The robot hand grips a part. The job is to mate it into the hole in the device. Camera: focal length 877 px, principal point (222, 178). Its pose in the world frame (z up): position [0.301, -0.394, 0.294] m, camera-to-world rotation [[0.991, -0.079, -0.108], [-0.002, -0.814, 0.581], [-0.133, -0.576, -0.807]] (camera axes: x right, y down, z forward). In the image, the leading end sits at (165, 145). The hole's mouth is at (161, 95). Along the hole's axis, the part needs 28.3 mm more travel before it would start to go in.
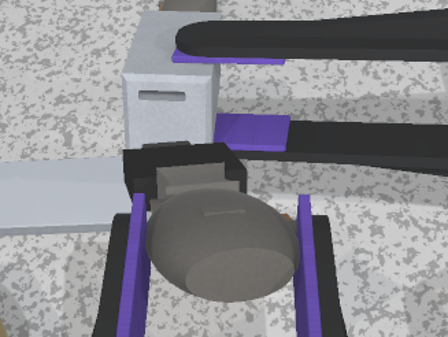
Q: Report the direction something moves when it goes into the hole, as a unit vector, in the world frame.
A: [0.00, 0.92, -0.39]

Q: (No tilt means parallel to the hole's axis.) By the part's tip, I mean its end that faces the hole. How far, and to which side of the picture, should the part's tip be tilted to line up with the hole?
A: 11° to the right

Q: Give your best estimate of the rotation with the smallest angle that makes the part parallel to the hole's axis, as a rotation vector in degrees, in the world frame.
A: [13, -6, -15]

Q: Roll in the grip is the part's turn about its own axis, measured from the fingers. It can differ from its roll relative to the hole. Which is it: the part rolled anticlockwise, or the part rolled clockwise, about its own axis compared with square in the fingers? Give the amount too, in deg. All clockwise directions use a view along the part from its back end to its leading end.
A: anticlockwise, 2 degrees

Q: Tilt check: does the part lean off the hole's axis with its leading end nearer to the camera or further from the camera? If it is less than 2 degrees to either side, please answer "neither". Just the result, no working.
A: further

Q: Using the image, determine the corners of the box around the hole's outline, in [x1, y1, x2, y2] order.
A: [138, 90, 185, 101]

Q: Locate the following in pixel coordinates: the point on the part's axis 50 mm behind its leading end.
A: (202, 208)

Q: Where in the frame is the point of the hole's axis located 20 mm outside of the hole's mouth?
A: (153, 130)

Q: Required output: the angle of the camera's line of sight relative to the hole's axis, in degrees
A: 27 degrees

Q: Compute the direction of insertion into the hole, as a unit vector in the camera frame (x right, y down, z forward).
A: [0.05, -0.53, 0.85]

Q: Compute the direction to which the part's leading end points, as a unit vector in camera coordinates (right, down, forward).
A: [-0.21, -0.29, 0.94]

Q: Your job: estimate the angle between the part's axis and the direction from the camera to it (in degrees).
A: 17 degrees

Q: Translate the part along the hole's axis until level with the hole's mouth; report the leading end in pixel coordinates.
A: (176, 95)

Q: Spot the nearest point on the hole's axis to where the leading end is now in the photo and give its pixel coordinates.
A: (149, 146)
